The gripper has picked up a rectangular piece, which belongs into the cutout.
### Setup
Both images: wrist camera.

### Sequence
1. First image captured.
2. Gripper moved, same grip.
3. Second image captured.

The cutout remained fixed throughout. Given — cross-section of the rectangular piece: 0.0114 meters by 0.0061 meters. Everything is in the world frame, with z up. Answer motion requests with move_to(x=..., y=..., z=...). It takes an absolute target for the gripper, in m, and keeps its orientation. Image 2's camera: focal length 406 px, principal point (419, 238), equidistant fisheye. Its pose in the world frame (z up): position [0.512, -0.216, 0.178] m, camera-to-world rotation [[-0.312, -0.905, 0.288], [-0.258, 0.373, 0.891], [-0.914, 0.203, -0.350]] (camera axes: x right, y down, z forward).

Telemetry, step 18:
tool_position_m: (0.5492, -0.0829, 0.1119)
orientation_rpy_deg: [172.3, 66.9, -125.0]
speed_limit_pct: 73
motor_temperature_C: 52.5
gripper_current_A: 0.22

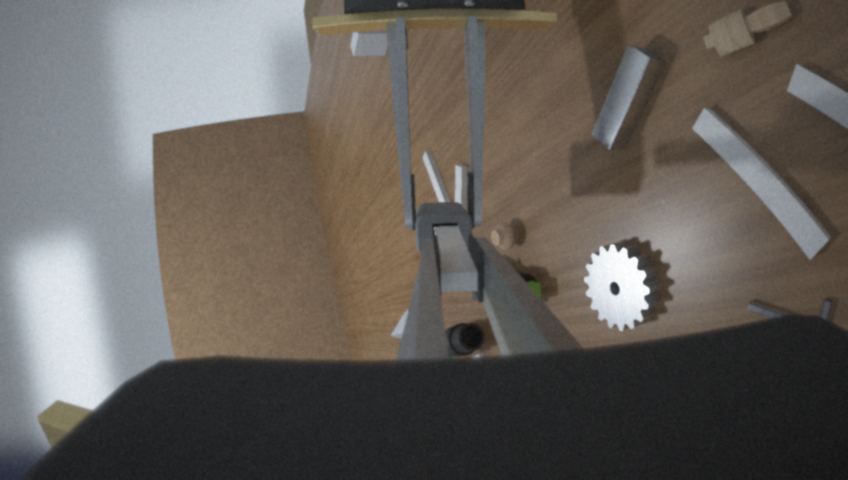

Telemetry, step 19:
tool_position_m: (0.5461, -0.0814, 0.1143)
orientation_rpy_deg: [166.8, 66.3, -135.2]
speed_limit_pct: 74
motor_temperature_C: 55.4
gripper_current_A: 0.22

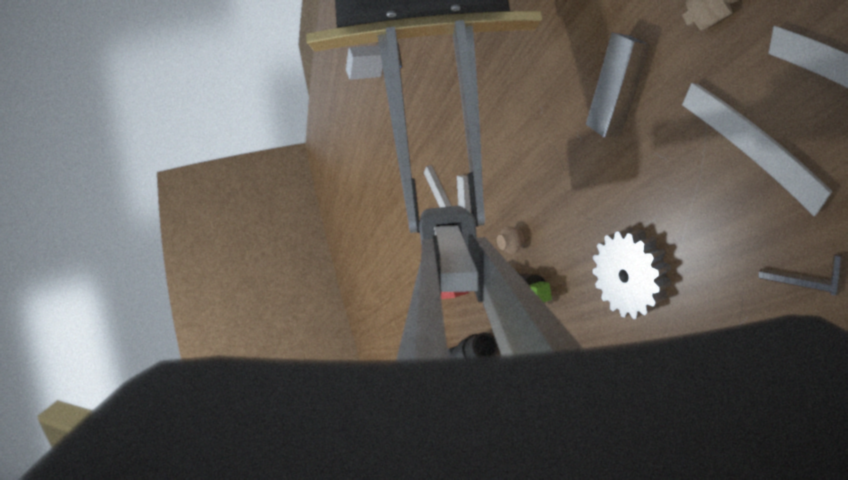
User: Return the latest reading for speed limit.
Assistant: 74%
